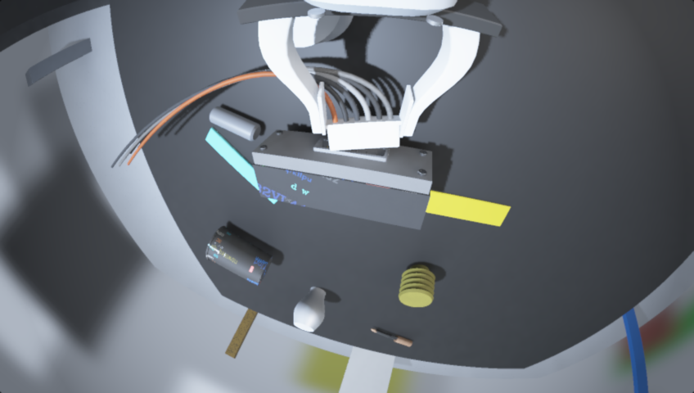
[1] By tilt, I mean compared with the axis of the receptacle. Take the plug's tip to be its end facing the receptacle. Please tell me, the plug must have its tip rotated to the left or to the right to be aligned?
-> To the left.
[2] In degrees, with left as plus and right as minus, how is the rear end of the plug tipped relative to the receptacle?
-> +6°
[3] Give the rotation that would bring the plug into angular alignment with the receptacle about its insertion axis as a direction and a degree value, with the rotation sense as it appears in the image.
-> clockwise 15 deg
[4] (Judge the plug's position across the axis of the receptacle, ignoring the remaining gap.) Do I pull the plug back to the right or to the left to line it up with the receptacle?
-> left
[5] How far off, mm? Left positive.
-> -7.5 mm
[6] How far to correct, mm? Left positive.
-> 7.5 mm
